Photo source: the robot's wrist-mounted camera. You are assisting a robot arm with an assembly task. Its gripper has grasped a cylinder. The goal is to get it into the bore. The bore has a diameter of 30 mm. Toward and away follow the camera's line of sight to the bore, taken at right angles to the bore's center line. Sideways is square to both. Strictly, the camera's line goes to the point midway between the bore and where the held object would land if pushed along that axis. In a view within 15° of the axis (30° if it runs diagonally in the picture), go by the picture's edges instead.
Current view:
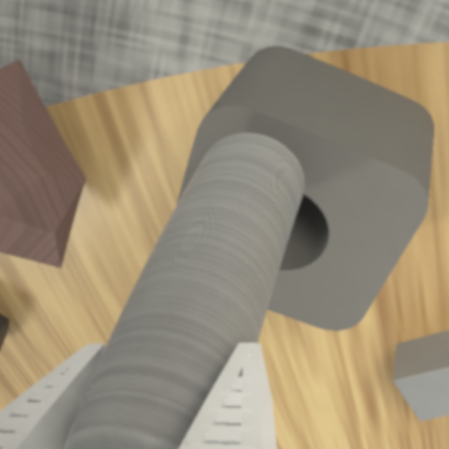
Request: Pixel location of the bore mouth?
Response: [276, 229]
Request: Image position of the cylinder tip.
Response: [253, 175]
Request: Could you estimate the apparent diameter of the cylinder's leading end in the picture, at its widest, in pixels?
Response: 89
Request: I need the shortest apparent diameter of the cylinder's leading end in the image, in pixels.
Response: 74
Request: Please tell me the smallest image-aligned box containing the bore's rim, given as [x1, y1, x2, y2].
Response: [226, 184, 329, 270]
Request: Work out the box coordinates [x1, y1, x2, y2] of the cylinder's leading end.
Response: [210, 136, 298, 212]
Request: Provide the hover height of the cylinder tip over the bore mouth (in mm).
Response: 7
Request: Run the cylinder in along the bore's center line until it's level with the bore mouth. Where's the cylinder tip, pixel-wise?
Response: [260, 162]
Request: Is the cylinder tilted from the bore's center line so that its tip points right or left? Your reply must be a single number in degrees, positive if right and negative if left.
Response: -1
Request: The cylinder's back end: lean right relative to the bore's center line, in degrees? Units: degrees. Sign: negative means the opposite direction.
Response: +1
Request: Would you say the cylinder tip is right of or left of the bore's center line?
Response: Left
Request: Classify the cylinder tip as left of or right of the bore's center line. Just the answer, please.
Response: Left
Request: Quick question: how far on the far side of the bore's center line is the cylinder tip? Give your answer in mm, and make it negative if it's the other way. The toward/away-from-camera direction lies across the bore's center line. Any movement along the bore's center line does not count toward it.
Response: -19
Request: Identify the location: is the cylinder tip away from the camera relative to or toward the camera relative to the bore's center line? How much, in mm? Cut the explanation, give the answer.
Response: 19 mm toward
